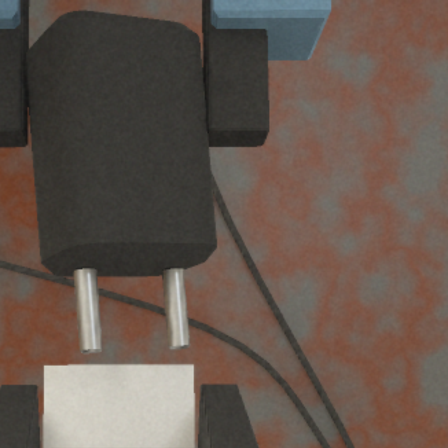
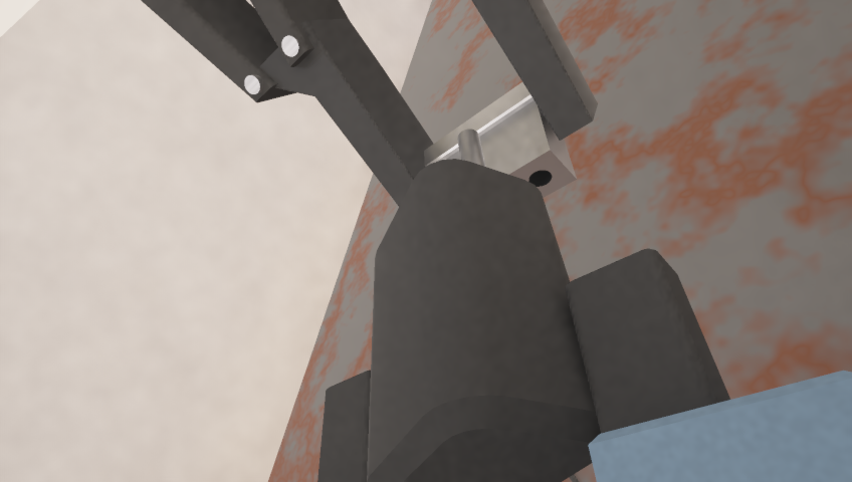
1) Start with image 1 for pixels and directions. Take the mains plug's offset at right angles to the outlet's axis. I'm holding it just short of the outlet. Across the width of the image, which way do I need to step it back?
To the left.
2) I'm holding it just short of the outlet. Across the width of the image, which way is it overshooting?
To the right.
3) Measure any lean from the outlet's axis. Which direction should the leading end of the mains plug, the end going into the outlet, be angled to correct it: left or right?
left
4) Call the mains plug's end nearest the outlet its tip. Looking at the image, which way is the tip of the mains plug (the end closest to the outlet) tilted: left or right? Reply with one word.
right
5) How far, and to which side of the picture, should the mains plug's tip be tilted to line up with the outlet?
4.4° to the left
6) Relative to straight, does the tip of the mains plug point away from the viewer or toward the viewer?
away
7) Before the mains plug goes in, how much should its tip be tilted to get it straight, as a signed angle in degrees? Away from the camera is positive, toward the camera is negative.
-4.4°
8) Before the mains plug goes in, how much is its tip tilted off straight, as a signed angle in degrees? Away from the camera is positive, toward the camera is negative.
+4.4°
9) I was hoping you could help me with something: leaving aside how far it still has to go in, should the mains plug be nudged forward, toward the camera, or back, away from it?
back
